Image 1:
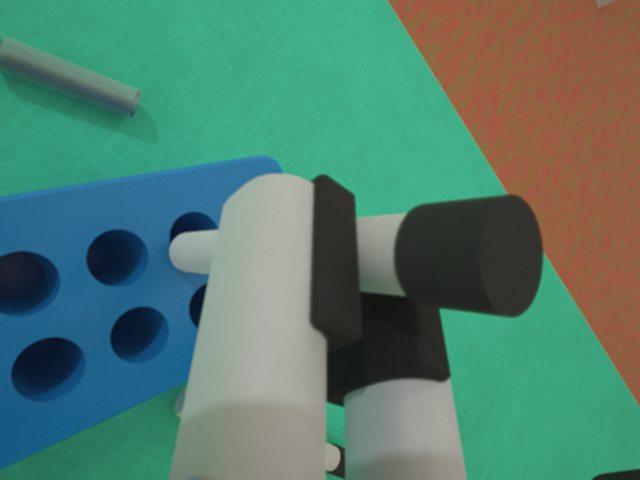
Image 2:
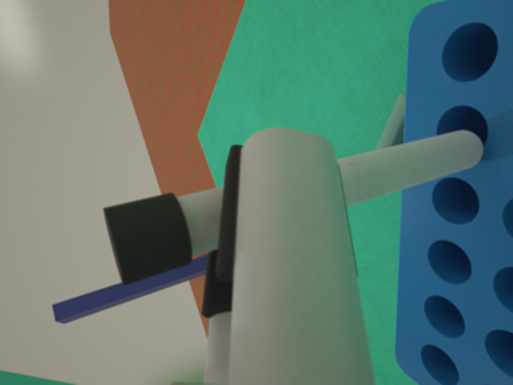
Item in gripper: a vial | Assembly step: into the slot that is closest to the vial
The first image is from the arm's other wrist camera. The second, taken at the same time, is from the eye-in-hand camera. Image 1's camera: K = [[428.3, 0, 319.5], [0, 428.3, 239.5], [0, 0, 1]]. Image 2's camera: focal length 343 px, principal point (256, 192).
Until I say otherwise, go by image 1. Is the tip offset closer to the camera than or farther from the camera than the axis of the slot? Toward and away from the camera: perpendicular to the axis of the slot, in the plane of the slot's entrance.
closer
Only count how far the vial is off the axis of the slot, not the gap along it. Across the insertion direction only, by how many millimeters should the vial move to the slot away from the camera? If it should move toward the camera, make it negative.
+3 mm
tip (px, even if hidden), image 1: (187, 252)
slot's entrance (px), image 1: (195, 237)
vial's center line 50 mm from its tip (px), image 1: (318, 253)
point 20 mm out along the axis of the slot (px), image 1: (232, 235)
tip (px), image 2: (465, 149)
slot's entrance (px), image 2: (460, 131)
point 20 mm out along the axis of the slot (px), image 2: (403, 145)
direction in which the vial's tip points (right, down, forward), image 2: [0.87, -0.22, 0.44]
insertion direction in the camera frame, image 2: [0.87, -0.22, 0.44]
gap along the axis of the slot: 2 mm
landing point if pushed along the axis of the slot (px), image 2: (470, 147)
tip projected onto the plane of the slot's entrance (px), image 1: (184, 252)
